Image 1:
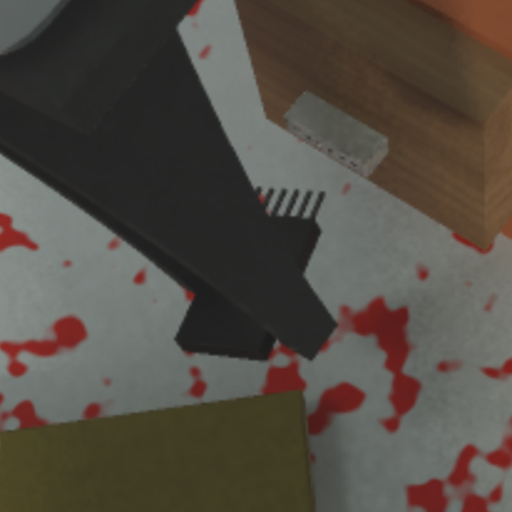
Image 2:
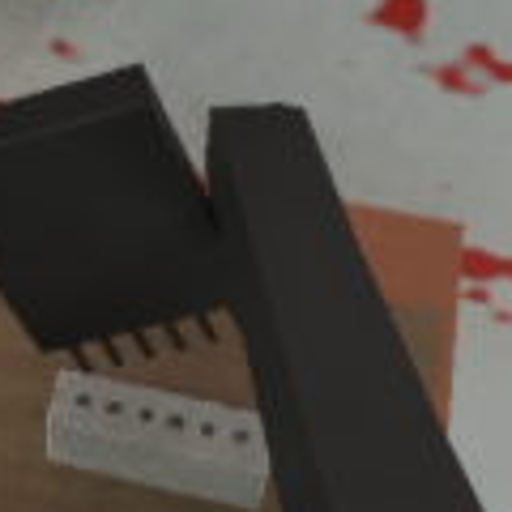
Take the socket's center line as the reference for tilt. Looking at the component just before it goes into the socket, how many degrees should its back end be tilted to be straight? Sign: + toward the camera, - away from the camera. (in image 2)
-6°
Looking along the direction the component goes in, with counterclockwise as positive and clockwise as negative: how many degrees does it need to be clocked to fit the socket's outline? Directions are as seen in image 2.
-19°
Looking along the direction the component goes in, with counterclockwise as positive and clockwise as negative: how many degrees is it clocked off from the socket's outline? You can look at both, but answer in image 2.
19°
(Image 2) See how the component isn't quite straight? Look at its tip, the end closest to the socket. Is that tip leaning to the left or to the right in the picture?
Right
